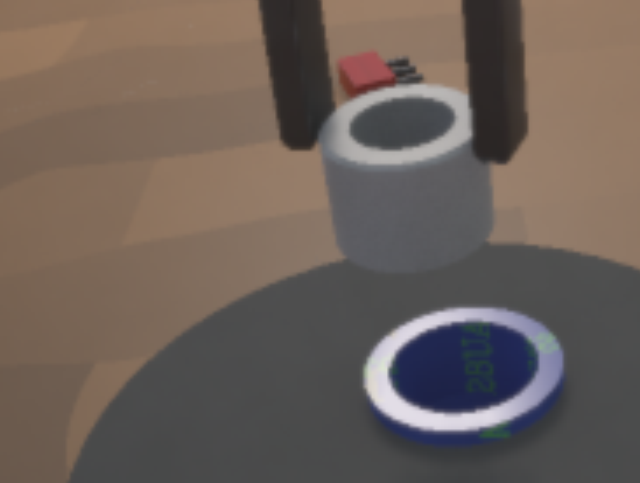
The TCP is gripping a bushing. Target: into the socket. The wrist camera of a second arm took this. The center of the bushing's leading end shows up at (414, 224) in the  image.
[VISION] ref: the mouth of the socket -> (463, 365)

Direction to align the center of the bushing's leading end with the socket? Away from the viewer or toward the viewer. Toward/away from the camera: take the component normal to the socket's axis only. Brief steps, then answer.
Bottom at (414, 224), socket at (463, 365)
Gap along the axis ≈ 30.9 mm
Pushed straight in, it lands at (432, 361)
Its miss has a component of 8.2 px away from the viewer
Scale that way ≈ 3.12 px/mm
Offset = 8.2 / 3.12 = 2.6 mm
So: Toward
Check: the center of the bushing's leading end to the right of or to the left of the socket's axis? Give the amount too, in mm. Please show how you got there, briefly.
Bottom at (414, 224), socket at (463, 365)
Gap along the axis ≈ 30.9 mm
Pushed straight in, it lands at (432, 361)
Its miss has a component of 30.3 px to the left
Scale that way ≈ 5.17 px/mm
Offset = 30.3 / 5.17 = 5.9 mm
So: Left, 5.9 mm
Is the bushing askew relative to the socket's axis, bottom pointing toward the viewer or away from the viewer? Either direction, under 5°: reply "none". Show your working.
Bottom at (414, 224)
20 mm back along its center line: (402, 128)
If it were straight, that would be at (403, 125)
The difference has a component of 3.0 px toward the viewer
At about 2.56 px/mm, that's 3.0 / 2.56 = 1.2 mm
Its upper end leans asin(1.2 / 20) = 3° that way, so its bottom points away from the viewer
So: none
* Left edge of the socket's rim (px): (388, 375)
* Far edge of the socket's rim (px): (457, 321)
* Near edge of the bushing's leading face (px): (419, 271)
